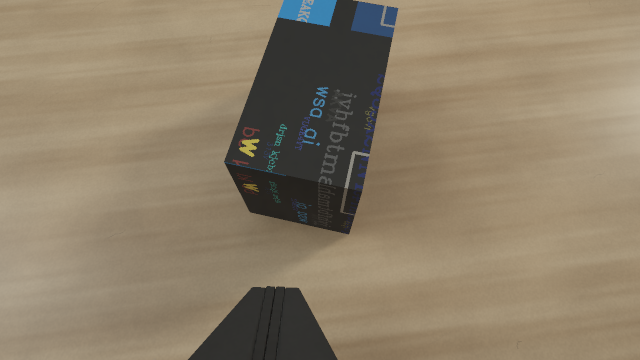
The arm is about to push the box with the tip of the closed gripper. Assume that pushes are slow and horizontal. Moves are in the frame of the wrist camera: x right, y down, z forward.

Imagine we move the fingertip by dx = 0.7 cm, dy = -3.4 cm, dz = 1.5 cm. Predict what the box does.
It slides along with almost no turn.

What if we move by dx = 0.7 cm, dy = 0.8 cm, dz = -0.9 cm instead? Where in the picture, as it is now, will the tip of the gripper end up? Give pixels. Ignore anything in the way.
[301, 353]
